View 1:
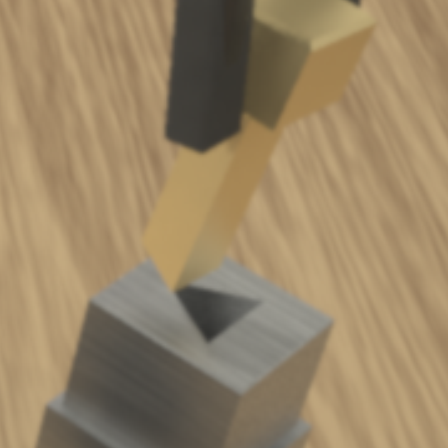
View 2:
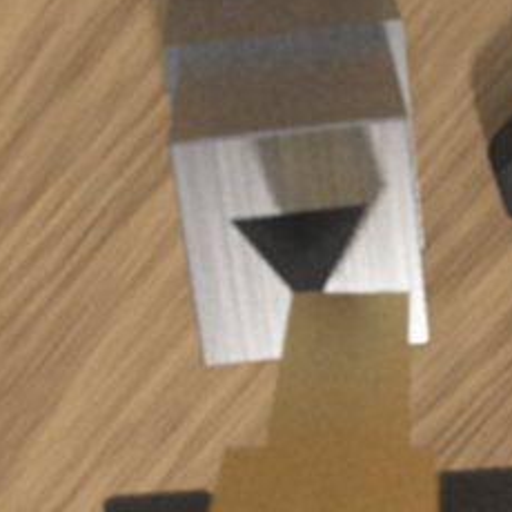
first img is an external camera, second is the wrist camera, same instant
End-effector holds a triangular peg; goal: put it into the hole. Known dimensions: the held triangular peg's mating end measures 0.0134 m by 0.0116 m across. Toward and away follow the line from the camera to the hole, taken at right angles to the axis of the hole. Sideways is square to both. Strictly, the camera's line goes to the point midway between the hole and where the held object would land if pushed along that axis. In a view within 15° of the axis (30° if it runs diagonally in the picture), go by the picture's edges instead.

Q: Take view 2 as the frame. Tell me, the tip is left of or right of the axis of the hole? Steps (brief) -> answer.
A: Tip at (352, 322), hole at (302, 246)
Gap along the axis ≈ 7.8 mm
Pushed straight in, it lands at (347, 284)
Its miss has a component of 41.0 px right
Scale that way ≈ 8.49 px/mm
Offset = 41.0 / 8.49 = 4.8 mm
Final answer: right
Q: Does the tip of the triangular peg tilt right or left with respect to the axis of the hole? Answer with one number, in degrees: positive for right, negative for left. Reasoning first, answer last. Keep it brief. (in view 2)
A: Tip at (352, 322)
30 mm back along its center line: (338, 491)
If it were straight, that would be at (375, 509)
The difference has a component of 35.1 px left
At about 10.93 px/mm, that's 35.1 / 10.93 = 3.2 mm
Its back end leans asin(3.2 / 30) = 6° that way, so its tip points right
Final answer: 6
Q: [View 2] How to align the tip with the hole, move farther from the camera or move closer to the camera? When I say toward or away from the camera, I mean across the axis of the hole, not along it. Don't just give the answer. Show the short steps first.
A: View 2: tip at (352, 322), hole at (302, 246)
View 1: tip at (177, 266), hole at (212, 307)
Let g be the gap along the axis, d the offset away from view 2's camera, and s the offset to the right in view 2
s ≈ 4.8 mm
In view 2 it looks 8.7 mm out along the axis: 0.51 g + 0.86 d - 0.03 s = 8.7
In view 1 it looks 4.9 mm out along the axis: 0.78 g + 0.26 d - 0.56 s = 4.9
Solving: g = 7.9 mm, d = 5.6 mm
Final answer: closer
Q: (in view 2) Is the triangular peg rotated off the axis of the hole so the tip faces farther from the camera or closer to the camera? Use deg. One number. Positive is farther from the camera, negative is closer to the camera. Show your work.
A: If it were straight, the triangular peg would be seen about 34° from end-on
It's seen about 30° from end-on
Its back end leans 34 - 30 = 4° closer to the camera, so its tip points farther from the camera
Final answer: 4
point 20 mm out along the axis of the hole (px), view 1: (241, 213)
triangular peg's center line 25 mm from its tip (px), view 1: (232, 144)
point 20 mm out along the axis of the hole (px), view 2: (309, 347)
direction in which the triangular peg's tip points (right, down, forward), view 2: [0.10, -0.27, 0.96]
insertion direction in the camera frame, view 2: [-0.02, -0.33, 0.94]
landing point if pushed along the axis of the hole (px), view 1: (167, 302)
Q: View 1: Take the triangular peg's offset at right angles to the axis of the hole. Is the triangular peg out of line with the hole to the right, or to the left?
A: left
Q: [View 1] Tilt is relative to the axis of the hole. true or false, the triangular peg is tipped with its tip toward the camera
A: true
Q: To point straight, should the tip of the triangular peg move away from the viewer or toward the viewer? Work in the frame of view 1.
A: away
